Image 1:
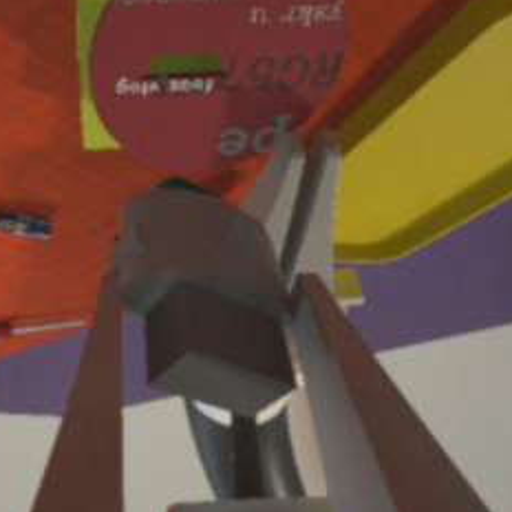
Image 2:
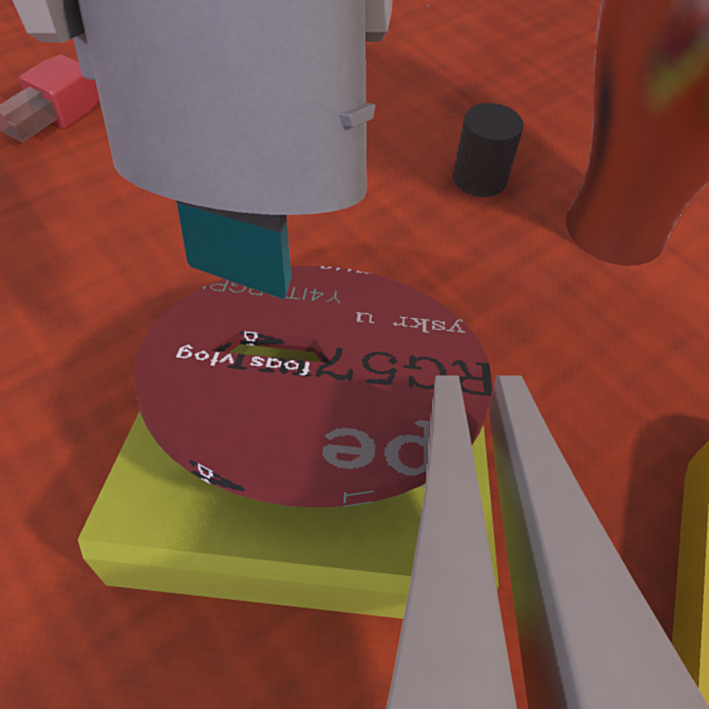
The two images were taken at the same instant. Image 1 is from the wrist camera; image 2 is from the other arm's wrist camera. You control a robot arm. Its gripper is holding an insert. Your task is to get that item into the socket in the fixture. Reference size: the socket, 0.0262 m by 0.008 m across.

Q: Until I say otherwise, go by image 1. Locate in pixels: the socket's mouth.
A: (185, 66)

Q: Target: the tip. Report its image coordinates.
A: (192, 191)

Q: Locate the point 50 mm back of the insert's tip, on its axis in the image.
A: (215, 337)

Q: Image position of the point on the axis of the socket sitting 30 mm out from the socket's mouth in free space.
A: (205, 129)

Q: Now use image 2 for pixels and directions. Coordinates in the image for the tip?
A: (245, 276)

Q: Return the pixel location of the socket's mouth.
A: (274, 345)

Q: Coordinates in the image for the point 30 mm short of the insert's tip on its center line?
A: (223, 88)

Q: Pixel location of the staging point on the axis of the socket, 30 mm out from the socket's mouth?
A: (273, 220)

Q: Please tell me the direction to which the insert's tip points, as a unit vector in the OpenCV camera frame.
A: [0.02, 0.82, 0.57]

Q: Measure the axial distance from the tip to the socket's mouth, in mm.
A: 30.3 mm

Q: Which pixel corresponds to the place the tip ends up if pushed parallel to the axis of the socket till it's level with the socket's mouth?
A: (250, 410)

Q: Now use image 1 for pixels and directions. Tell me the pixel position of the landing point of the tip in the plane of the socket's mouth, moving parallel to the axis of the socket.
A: (175, 127)

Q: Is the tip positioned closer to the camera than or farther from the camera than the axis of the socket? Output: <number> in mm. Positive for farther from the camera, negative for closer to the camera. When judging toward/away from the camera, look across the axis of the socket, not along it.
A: 19.3

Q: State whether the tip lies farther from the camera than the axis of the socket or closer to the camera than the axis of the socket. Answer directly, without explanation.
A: farther

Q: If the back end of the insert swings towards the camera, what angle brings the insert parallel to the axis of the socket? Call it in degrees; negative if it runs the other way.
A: -5

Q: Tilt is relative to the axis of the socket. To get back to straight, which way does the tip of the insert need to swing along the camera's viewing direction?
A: Toward the camera

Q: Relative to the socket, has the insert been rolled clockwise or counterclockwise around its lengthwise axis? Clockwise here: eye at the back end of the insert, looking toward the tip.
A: clockwise

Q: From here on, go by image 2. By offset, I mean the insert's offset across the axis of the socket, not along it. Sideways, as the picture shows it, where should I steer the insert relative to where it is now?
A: Further right

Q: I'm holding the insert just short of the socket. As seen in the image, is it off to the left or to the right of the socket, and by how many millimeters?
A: To the left, 5.1 mm
